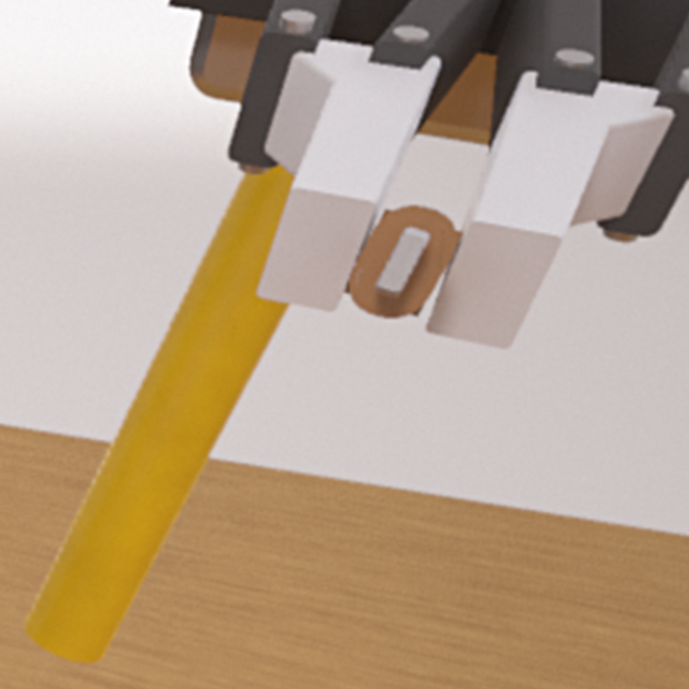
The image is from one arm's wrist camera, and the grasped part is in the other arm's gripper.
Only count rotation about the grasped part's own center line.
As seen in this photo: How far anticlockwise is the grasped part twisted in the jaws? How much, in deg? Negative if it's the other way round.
-6

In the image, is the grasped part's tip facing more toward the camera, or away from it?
toward

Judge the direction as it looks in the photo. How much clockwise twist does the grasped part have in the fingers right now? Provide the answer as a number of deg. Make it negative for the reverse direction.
6

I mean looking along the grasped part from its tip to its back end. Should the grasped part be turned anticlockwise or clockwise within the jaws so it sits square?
anticlockwise

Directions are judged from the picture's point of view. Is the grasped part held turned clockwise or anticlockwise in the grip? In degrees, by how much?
6° clockwise
